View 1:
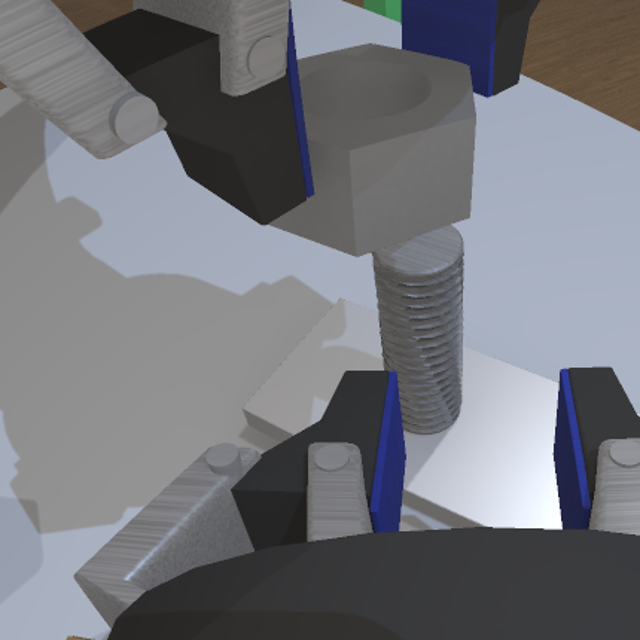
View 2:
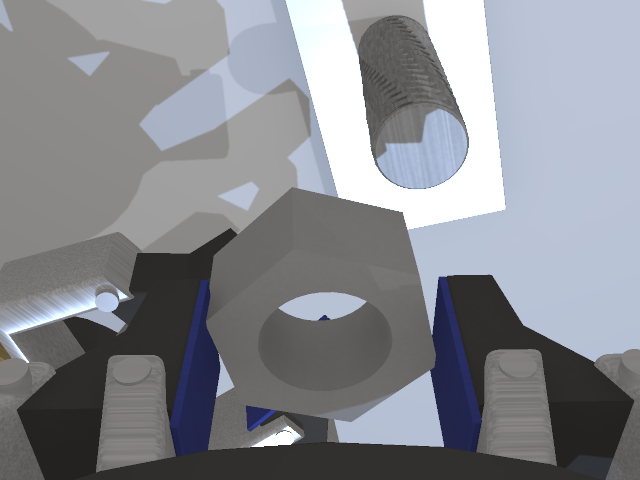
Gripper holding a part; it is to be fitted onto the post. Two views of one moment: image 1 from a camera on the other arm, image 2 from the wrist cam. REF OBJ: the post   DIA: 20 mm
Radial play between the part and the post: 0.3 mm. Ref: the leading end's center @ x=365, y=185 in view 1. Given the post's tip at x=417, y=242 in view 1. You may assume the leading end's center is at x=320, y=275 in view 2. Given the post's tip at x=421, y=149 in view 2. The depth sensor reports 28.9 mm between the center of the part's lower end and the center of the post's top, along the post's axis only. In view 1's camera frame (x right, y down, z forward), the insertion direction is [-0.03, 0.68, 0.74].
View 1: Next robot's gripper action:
Shift the part 9 mm right and 21 mm away from the camera. Then guide it straight on.
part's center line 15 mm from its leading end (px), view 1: x=361, y=100
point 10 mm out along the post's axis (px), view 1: x=416, y=203
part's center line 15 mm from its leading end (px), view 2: x=324, y=335
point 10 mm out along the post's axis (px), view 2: x=427, y=174
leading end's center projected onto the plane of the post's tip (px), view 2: x=319, y=190
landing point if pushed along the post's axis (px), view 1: x=378, y=314
